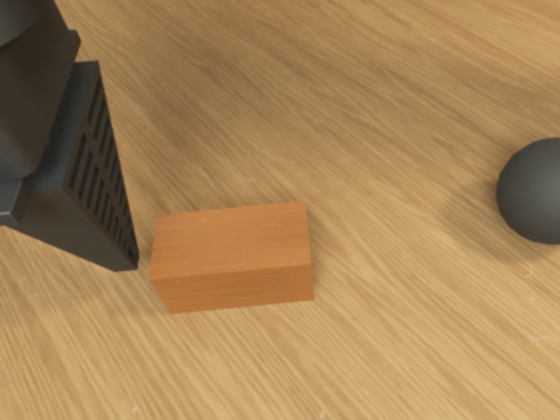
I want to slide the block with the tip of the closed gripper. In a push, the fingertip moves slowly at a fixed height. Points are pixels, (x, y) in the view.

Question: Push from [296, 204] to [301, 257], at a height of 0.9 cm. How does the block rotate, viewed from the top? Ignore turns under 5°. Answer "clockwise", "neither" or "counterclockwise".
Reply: clockwise

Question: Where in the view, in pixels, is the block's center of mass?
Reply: [237, 258]

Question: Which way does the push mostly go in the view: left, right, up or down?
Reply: down
